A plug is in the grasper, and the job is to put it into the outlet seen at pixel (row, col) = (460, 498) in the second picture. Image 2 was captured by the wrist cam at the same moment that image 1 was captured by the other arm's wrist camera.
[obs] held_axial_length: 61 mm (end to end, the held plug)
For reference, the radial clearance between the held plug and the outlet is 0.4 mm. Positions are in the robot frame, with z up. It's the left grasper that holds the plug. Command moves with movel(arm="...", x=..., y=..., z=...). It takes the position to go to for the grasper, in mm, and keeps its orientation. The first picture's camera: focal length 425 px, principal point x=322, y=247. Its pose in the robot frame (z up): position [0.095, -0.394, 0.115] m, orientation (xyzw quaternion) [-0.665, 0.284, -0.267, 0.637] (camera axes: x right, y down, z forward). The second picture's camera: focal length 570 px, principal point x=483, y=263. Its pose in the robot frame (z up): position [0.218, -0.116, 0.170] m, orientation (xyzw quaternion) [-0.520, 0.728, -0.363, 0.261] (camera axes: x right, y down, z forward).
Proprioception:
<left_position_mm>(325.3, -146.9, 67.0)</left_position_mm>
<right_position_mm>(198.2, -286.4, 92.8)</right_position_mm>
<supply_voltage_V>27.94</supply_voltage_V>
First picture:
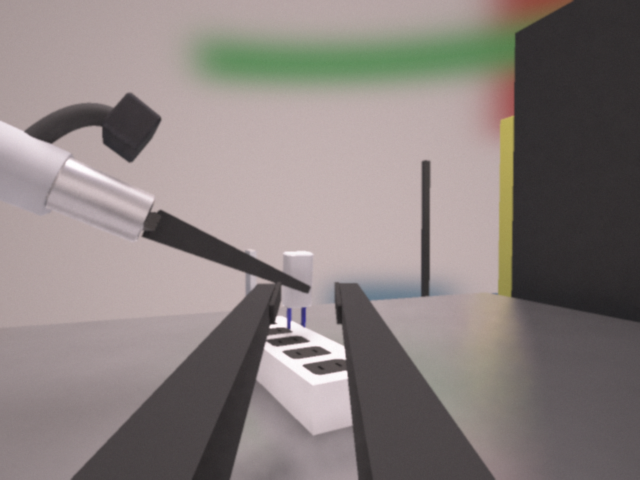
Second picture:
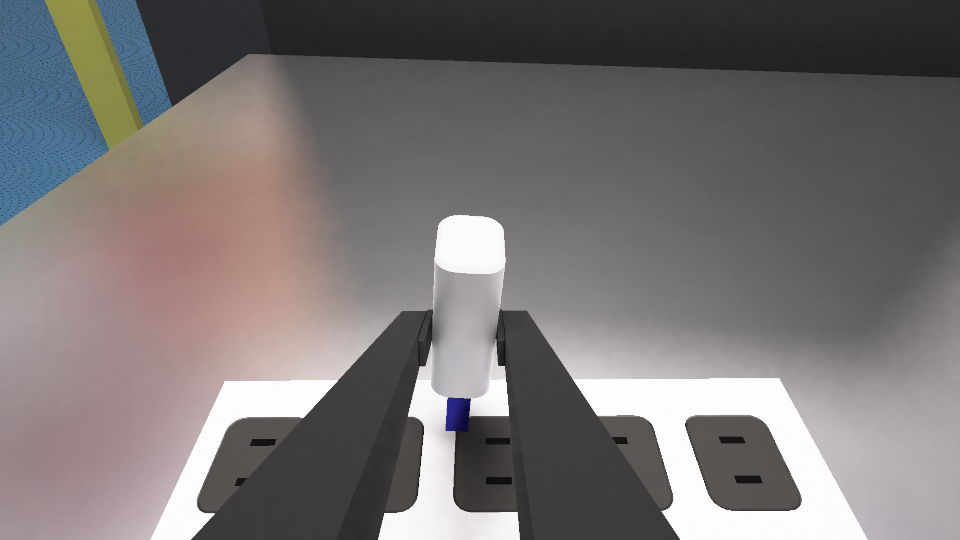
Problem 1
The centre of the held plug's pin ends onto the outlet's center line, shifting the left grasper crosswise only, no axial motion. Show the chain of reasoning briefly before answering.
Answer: Now at (325.3, -146.9, 67.0)
Move by (-15.1, -7.3, 0.0)
x: 325.3 - 15.1 = 310.2
y: -146.9 - 7.3 = -154.2
z: 67.0 + 0.0 = 67.0
Final answer: movel(arm="left", x=310.2, y=-154.2, z=67.0)

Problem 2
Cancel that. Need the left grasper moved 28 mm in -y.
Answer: movel(arm="left", x=325.3, y=-174.9, z=67.0)
